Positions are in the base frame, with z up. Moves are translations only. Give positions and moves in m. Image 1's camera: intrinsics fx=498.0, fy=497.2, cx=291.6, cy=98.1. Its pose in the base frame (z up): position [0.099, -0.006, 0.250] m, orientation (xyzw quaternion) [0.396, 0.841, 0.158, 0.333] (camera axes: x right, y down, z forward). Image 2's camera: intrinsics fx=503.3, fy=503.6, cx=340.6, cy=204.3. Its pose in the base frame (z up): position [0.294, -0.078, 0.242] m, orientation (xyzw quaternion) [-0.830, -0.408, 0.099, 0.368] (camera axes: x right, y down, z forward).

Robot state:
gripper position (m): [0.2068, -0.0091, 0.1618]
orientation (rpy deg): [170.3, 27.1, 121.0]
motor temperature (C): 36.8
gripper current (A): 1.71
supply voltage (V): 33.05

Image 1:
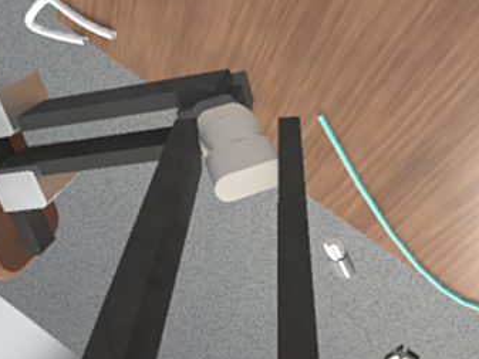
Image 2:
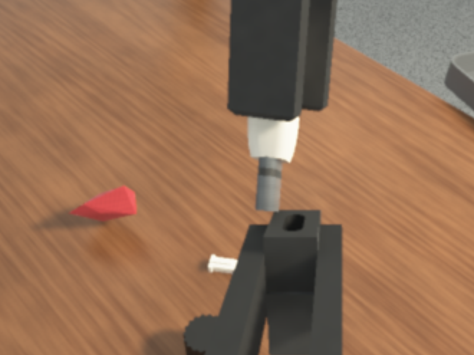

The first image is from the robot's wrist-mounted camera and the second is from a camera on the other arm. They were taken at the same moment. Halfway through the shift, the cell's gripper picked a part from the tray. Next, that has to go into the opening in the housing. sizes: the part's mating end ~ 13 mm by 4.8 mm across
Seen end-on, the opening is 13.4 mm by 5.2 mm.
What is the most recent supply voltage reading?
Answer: 33.05 V
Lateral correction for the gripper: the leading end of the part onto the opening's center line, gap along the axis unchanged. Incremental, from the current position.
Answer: [0.0066, 0.0035, 0.0025]
